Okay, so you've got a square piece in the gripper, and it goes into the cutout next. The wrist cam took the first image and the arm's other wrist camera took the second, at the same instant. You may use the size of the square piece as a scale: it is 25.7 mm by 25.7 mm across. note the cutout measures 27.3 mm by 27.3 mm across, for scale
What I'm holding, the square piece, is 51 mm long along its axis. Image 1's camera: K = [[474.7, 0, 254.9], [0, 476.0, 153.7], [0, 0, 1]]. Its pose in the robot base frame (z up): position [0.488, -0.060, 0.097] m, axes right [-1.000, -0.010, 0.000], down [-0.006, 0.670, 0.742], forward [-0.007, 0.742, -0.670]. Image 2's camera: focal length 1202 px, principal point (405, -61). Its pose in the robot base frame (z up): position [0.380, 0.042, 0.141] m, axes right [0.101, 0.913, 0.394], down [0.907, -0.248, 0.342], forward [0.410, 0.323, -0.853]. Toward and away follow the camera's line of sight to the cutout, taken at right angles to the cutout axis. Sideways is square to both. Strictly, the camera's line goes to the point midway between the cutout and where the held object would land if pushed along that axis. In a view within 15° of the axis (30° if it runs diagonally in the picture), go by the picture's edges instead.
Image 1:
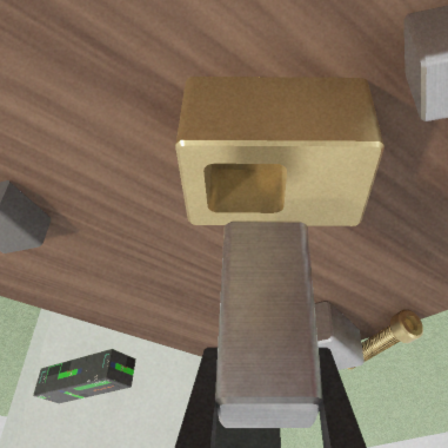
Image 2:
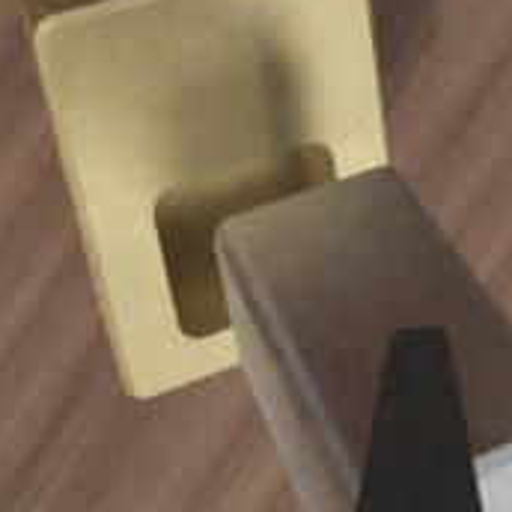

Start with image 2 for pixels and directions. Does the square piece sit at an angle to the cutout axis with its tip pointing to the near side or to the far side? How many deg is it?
0°
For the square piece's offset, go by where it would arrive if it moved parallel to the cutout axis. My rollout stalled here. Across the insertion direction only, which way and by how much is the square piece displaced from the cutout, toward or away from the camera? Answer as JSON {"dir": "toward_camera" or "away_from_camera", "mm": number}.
{"dir": "toward_camera", "mm": 5}
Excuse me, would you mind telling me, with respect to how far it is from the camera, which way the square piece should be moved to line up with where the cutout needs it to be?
Farther from the camera
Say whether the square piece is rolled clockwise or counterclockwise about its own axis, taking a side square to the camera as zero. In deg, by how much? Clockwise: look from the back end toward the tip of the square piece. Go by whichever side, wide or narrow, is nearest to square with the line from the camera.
clockwise, 16°
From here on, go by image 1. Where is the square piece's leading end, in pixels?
(265, 241)
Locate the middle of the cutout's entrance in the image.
(245, 189)
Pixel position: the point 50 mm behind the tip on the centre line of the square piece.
(268, 412)
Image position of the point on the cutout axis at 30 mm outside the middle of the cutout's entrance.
(244, 269)
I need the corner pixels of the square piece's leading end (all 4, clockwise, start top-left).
(227, 221), (304, 221), (298, 259), (230, 259)
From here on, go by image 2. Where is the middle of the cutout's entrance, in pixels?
(256, 241)
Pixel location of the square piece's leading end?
(317, 264)
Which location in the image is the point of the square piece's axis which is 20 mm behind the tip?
(373, 360)
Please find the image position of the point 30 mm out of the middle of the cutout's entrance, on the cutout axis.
(324, 374)
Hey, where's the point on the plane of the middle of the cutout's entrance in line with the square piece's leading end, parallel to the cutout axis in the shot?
(277, 195)
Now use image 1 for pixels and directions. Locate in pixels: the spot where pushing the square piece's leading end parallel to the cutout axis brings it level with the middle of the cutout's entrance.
(264, 197)
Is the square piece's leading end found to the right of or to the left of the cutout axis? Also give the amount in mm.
right, 7 mm
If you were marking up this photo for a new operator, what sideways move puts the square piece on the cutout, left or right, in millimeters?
Left, 7 mm
